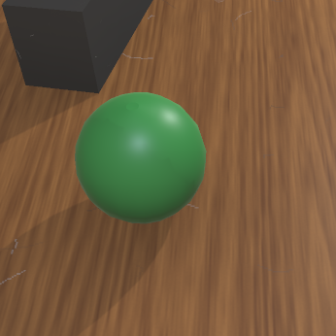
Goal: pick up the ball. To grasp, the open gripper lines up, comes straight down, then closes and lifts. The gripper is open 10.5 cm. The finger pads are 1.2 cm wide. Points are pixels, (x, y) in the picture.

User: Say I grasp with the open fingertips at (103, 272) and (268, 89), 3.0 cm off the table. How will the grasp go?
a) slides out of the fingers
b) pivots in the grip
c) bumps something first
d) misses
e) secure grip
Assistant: a
